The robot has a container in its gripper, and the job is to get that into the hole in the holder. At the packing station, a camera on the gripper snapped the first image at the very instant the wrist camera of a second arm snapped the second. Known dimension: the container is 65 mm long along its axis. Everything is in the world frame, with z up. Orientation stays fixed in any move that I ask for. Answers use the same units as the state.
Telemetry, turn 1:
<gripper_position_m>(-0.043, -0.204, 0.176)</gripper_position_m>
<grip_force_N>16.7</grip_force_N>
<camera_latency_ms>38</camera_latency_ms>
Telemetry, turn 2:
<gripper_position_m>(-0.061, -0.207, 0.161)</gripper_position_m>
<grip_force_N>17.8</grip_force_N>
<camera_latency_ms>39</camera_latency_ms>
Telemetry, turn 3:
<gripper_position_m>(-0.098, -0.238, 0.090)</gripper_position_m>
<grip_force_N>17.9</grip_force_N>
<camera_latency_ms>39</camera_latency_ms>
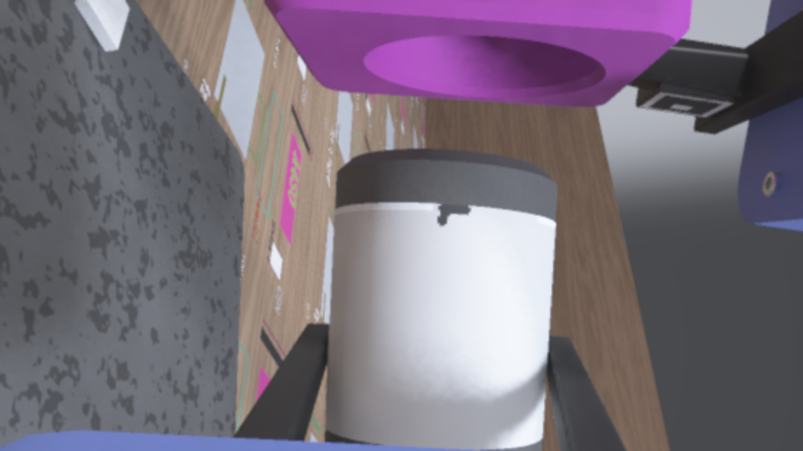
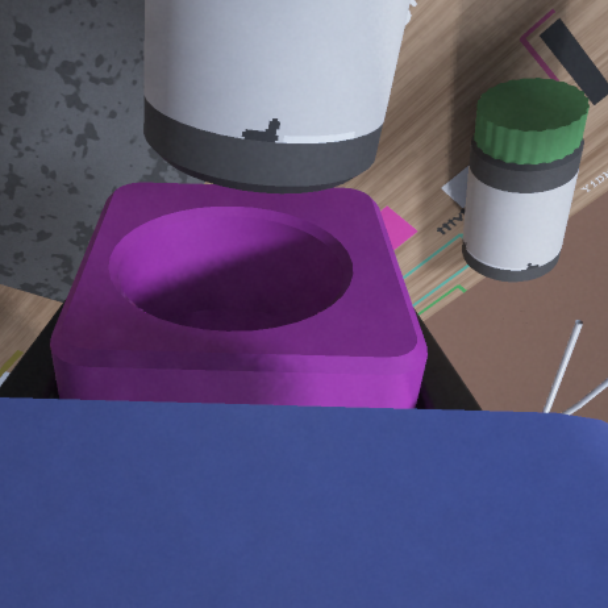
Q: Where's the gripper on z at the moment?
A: 0.090
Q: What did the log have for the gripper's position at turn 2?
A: (-0.061, -0.207, 0.161)
